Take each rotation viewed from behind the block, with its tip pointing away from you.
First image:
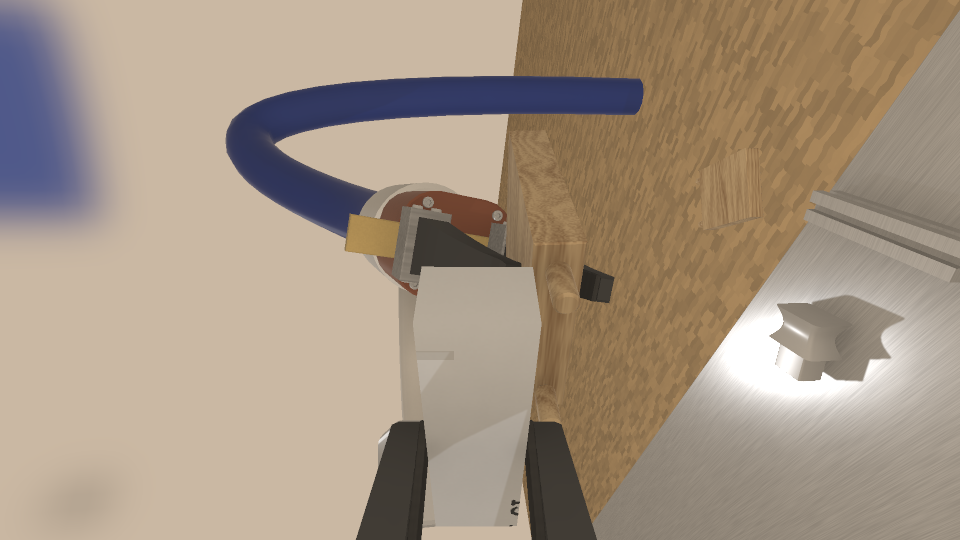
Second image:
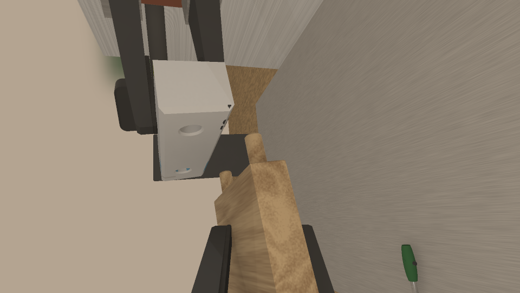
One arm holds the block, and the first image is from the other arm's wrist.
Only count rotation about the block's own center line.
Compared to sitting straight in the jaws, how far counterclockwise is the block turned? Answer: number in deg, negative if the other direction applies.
-21
